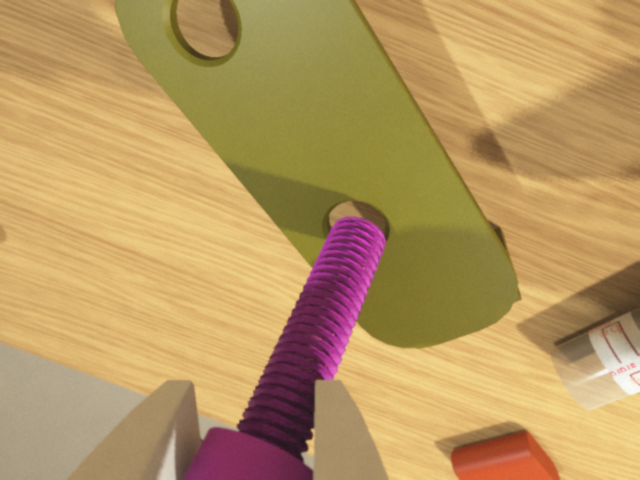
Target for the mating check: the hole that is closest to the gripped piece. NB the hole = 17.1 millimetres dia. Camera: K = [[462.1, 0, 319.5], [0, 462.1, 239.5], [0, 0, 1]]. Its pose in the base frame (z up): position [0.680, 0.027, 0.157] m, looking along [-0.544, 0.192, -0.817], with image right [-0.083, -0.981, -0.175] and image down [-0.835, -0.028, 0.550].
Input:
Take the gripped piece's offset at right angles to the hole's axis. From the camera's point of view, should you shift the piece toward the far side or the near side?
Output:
The far side

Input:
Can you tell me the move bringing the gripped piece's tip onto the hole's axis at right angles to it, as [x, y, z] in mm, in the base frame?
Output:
[-0.4, 1.5, 0.0]

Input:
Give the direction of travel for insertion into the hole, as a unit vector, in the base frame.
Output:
[0.00, 0.00, -1.00]

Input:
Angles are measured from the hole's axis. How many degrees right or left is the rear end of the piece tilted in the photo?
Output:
9° left.

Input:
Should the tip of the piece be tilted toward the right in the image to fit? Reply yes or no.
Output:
no

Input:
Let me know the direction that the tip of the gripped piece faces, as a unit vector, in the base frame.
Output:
[0.24, -0.21, -0.95]

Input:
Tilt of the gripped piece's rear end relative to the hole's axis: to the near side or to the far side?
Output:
Far side

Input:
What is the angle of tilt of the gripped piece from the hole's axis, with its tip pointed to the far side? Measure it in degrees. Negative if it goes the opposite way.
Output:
-16

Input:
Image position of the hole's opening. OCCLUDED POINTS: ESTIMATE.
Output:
(355, 229)

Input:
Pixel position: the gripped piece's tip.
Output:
(359, 235)

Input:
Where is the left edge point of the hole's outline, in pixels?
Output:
(326, 223)

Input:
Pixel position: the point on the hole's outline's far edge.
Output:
(350, 252)

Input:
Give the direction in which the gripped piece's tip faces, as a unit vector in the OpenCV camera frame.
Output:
[0.36, -0.72, 0.60]

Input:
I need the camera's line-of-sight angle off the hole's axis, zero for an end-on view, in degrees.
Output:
33°

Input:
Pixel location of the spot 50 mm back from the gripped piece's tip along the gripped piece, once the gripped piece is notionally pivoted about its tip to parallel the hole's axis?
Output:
(331, 375)

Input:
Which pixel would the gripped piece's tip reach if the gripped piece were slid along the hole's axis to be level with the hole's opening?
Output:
(360, 228)

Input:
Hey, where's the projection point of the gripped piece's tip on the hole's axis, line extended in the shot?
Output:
(353, 236)
